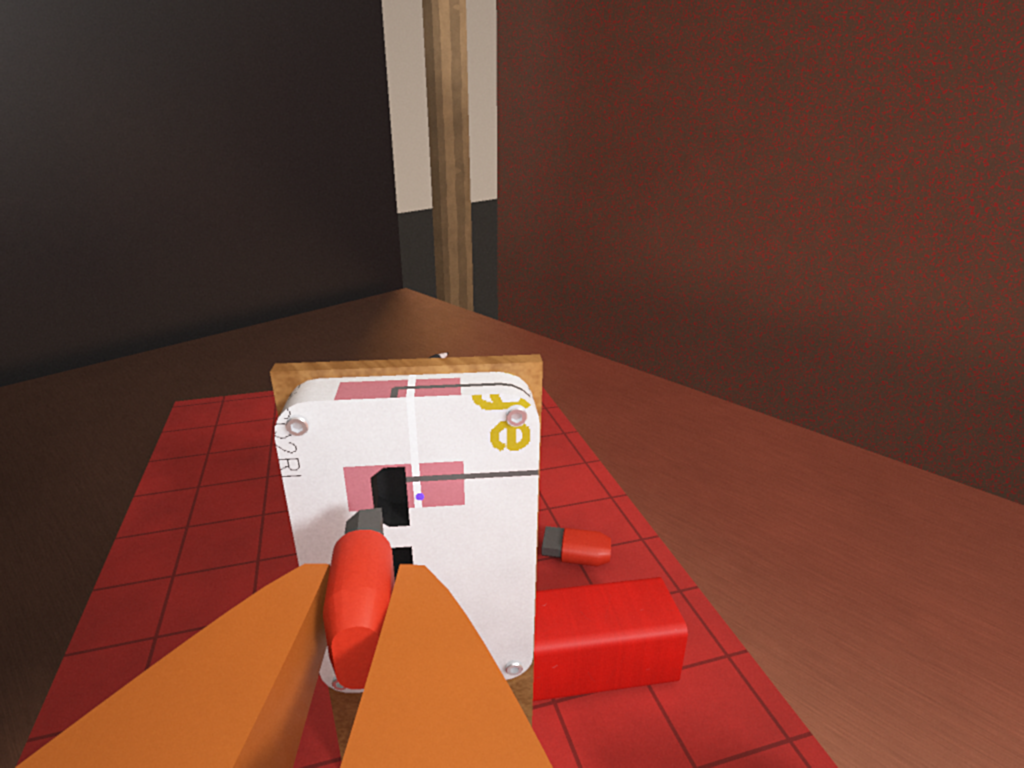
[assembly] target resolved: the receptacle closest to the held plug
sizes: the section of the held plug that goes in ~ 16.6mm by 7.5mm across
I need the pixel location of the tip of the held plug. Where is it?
(366, 541)

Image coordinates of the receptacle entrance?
(390, 497)

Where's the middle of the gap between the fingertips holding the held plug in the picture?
(368, 585)

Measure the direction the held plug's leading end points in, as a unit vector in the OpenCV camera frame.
[-0.18, -0.35, 0.92]

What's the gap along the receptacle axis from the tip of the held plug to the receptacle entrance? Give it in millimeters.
14.7 mm

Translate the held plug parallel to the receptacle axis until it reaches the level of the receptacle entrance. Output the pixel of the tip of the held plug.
(373, 501)

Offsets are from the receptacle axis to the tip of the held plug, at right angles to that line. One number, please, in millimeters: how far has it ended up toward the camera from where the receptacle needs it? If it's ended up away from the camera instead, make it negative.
-1.5 mm

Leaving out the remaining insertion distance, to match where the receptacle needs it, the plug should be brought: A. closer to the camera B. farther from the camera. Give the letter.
A

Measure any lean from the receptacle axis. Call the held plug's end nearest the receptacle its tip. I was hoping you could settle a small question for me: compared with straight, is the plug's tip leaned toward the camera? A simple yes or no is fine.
No

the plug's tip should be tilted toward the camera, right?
yes
